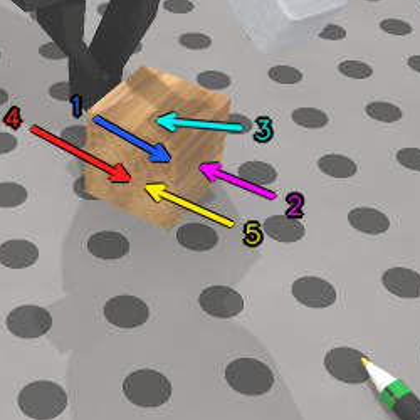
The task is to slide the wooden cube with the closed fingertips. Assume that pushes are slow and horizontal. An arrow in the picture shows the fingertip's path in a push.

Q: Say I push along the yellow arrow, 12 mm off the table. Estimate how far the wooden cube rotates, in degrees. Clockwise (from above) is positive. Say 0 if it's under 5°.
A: 27
